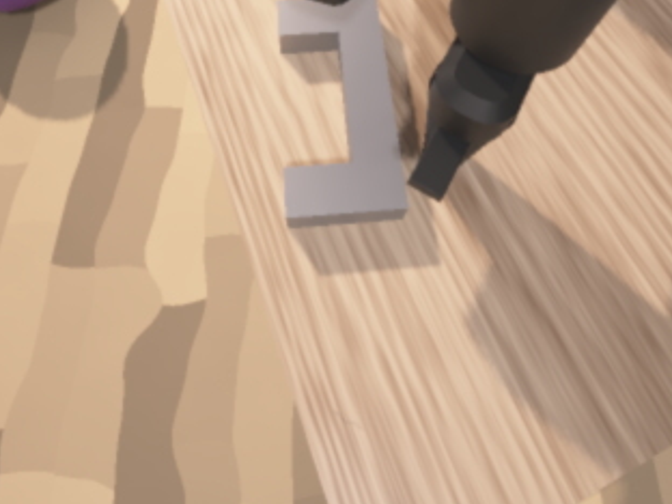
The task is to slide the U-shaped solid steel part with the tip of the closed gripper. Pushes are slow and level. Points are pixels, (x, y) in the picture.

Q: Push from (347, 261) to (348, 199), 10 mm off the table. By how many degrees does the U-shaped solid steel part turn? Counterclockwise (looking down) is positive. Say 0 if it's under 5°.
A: 0
